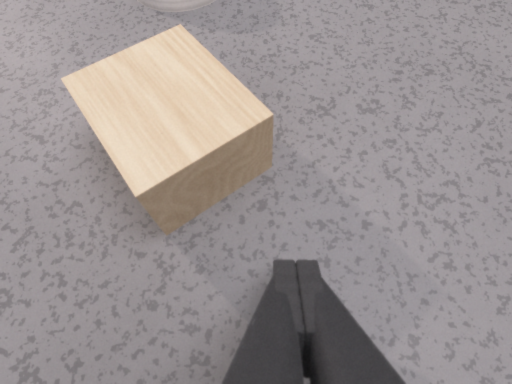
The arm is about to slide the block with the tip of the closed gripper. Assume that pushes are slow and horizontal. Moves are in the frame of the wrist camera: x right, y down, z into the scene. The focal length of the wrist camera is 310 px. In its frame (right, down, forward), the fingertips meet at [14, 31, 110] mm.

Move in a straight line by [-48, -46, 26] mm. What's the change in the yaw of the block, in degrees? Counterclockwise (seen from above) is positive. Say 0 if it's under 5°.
-13

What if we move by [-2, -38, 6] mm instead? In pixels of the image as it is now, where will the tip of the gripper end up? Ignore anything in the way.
[288, 173]

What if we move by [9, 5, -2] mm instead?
[322, 294]

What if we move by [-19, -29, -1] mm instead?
[239, 197]

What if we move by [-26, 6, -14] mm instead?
[215, 310]
